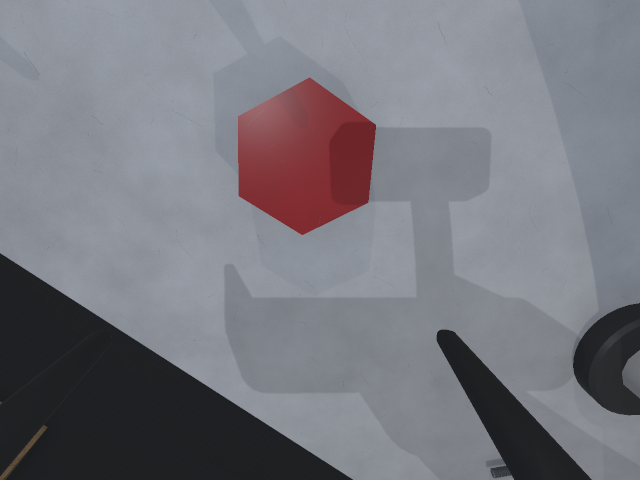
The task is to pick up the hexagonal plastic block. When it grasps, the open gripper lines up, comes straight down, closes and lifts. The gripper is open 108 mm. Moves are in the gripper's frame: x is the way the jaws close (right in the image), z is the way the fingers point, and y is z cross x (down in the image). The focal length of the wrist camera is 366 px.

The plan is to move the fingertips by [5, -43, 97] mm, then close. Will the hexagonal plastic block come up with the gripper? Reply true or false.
false

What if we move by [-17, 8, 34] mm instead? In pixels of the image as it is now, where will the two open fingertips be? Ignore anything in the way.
[115, 308] and [370, 308]

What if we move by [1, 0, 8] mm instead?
[126, 325] and [432, 324]

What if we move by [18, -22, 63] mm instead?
[210, 224] and [434, 225]

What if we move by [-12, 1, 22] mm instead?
[110, 309] and [388, 308]

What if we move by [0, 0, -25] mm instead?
[64, 389] and [466, 386]

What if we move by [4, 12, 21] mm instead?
[155, 333] and [426, 332]

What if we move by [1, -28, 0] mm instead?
[100, 257] and [449, 258]
